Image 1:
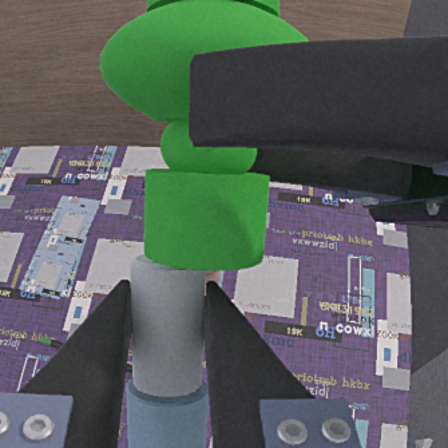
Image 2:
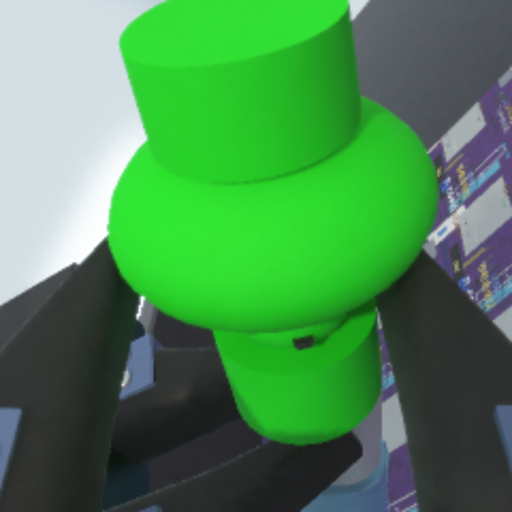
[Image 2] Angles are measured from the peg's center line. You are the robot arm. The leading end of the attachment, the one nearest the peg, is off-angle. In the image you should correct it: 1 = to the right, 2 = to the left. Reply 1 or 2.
2
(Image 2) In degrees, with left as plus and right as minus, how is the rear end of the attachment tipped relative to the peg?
+3.8°
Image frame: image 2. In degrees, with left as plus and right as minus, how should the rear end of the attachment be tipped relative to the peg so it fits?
-3.8°
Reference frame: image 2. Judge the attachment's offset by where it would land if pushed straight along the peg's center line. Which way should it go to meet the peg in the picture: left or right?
Right
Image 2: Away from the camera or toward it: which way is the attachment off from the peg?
toward
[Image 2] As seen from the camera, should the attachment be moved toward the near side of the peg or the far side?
far
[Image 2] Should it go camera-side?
No.
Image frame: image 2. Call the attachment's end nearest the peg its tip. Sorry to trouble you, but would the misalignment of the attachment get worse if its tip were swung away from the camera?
Yes
